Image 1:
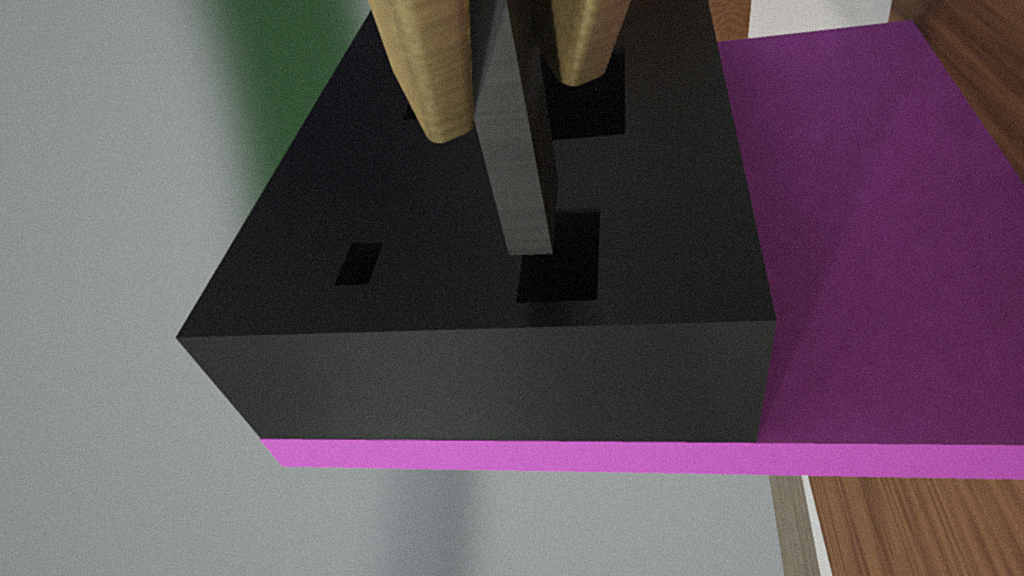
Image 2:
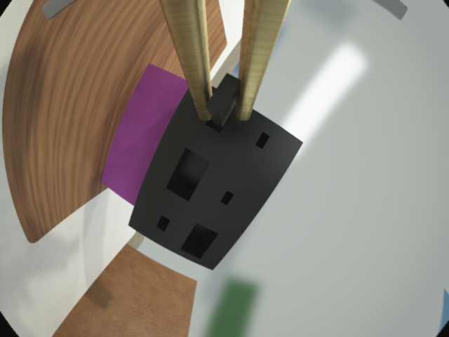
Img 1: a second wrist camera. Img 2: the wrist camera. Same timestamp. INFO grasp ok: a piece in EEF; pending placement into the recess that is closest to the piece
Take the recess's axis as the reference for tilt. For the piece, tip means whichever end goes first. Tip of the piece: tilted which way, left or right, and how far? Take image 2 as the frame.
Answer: 1.6° to the left

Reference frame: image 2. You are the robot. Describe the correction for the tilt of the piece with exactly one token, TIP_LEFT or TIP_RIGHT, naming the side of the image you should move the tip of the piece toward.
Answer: TIP_RIGHT

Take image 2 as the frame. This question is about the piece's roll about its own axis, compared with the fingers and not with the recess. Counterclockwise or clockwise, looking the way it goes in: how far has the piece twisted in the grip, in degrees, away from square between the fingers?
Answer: clockwise, 30.3 degrees

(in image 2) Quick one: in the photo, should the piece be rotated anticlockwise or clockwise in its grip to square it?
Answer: It should be rotated anticlockwise in its grip.

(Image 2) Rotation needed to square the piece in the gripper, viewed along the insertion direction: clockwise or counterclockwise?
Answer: Counterclockwise

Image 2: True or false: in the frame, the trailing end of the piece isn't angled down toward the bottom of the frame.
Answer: True

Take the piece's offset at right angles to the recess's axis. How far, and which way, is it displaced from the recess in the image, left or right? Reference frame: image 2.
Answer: 3.1 mm right
